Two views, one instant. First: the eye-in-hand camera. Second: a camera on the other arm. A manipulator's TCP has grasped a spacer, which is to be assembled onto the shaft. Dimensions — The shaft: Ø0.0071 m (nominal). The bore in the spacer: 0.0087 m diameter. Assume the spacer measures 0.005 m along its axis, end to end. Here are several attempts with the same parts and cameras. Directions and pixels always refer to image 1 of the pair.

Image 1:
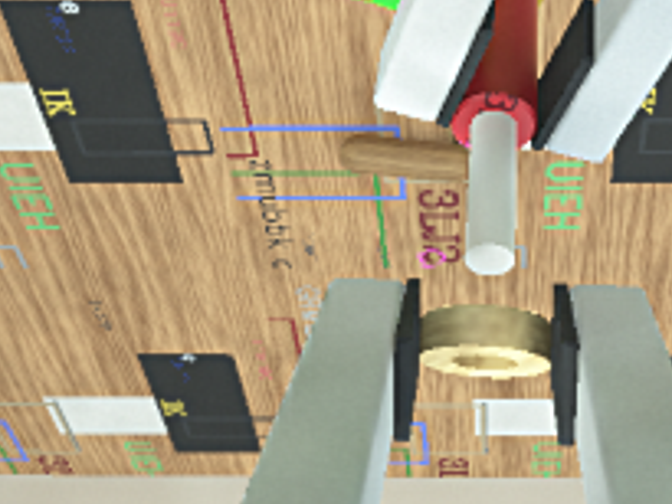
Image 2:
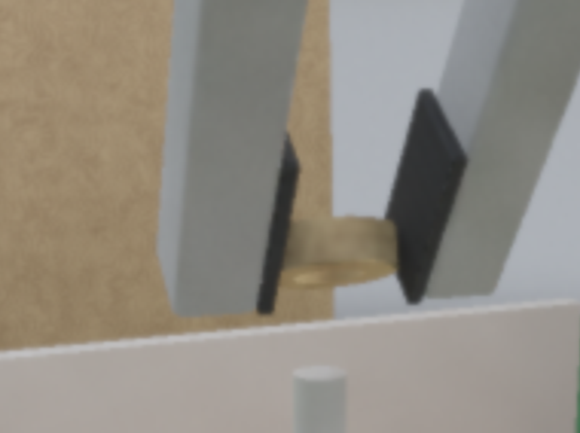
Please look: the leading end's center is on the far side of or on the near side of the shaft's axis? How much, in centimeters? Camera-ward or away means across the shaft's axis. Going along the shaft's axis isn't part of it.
0.35 cm to the near side

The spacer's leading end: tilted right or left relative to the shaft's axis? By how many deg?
1 degree right

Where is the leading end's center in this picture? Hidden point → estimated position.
[486, 321]

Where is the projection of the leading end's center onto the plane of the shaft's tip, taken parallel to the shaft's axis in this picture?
[489, 244]

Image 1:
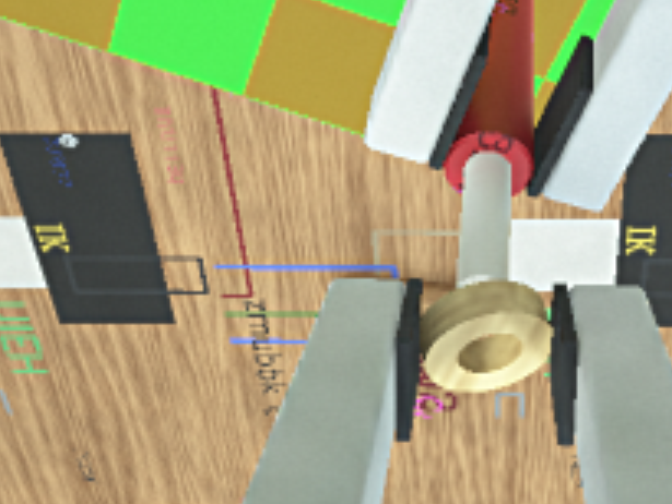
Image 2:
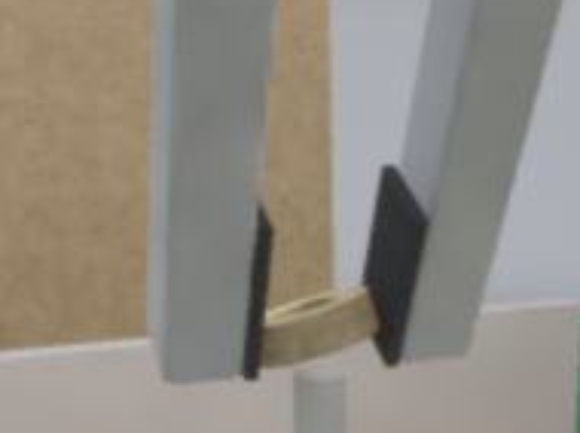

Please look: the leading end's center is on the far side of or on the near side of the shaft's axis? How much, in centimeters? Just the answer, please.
0.17 cm to the far side

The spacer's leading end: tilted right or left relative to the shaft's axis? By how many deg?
15 degrees left

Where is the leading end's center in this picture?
[480, 319]

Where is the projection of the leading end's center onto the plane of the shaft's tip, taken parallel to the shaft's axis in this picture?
[481, 303]

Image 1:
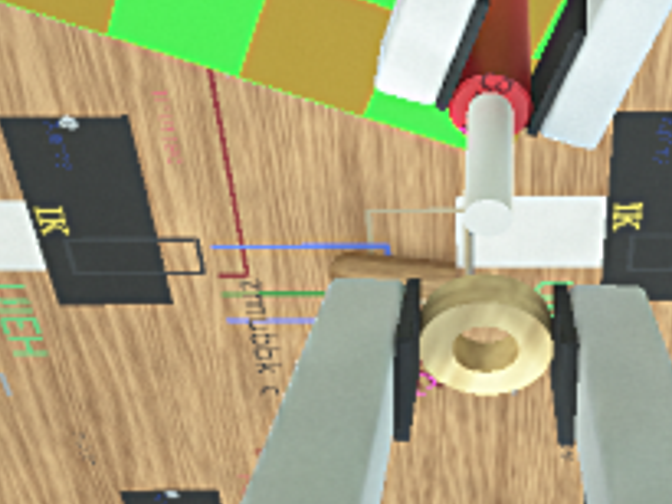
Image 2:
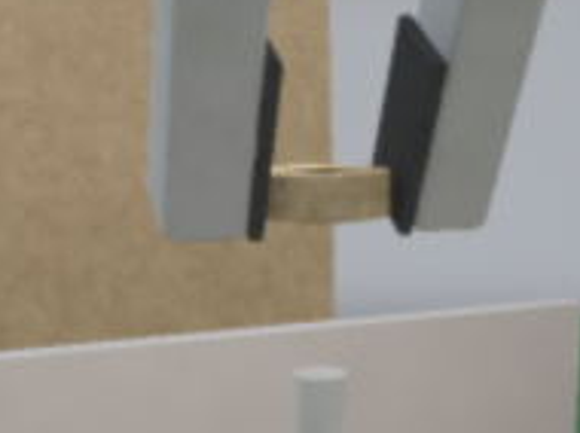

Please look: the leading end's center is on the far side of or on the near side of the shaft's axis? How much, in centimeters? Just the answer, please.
0.00 cm

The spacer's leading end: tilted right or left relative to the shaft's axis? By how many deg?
0 degrees

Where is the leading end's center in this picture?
[486, 319]

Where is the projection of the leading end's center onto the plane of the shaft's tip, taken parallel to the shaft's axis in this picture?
[488, 218]

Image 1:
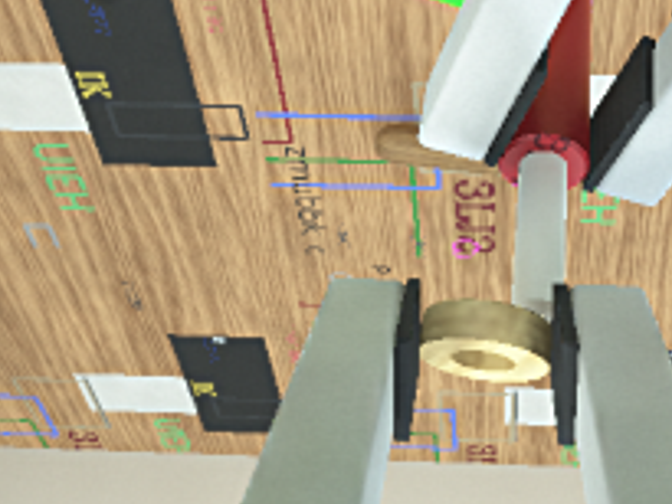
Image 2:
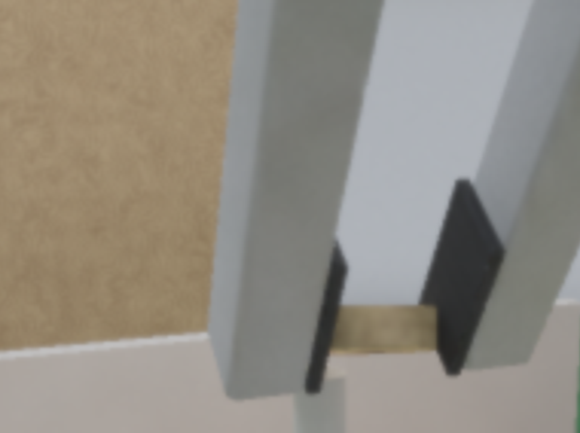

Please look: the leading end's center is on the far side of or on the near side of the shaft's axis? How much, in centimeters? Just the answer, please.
0.17 cm to the near side

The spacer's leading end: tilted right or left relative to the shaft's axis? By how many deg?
4 degrees right

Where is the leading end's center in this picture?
[488, 321]

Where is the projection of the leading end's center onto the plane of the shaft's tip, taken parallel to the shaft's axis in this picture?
[489, 304]

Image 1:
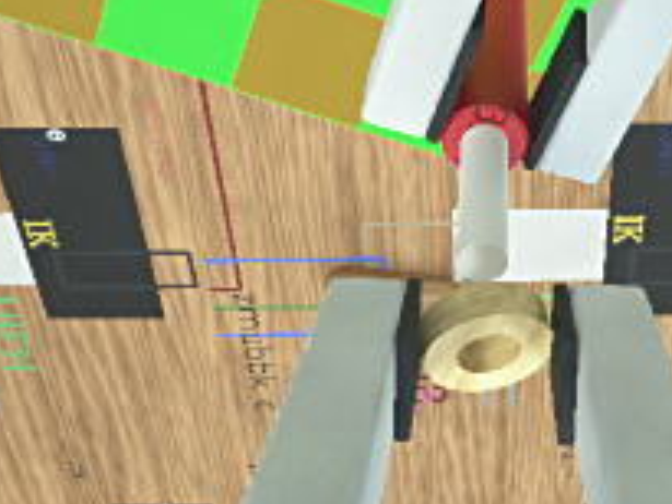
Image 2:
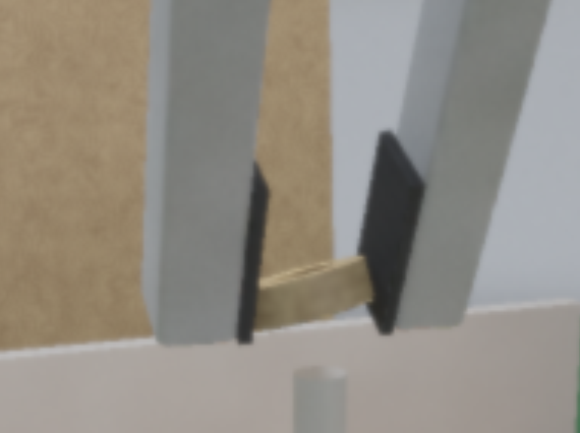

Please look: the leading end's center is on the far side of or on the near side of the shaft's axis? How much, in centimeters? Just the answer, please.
0.36 cm to the far side

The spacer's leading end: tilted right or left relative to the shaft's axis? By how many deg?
13 degrees left

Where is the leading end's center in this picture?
[481, 319]

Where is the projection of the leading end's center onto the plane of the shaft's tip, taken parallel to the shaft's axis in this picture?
[481, 282]

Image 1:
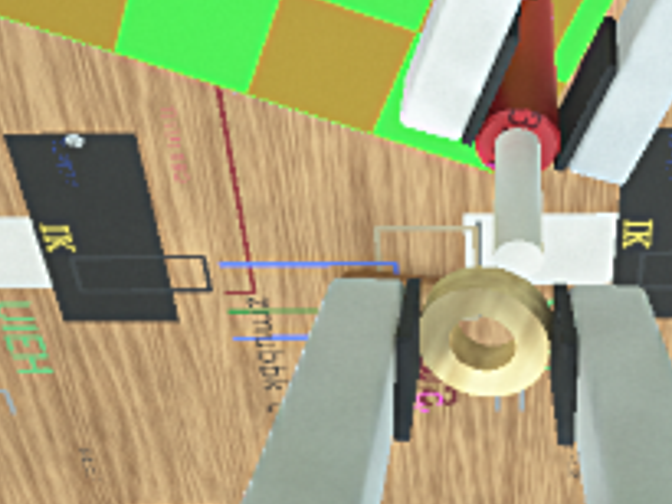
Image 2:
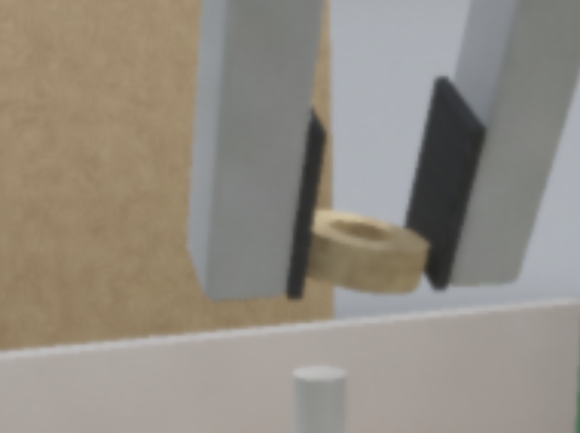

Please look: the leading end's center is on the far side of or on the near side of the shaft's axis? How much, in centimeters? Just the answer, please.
0.14 cm to the near side

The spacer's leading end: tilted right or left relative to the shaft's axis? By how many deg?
9 degrees right

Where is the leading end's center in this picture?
[489, 319]

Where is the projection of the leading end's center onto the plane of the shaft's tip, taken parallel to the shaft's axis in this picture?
[490, 252]
